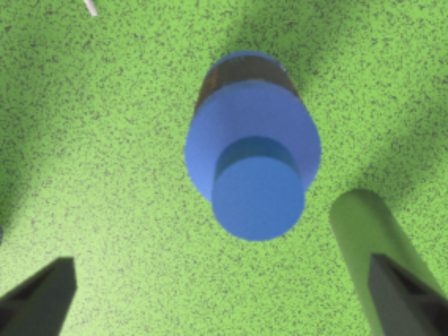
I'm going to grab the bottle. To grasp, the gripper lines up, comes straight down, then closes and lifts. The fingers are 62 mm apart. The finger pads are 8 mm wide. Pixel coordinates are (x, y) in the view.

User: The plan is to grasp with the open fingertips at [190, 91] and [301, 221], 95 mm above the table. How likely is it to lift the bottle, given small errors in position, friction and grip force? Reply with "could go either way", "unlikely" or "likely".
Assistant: likely
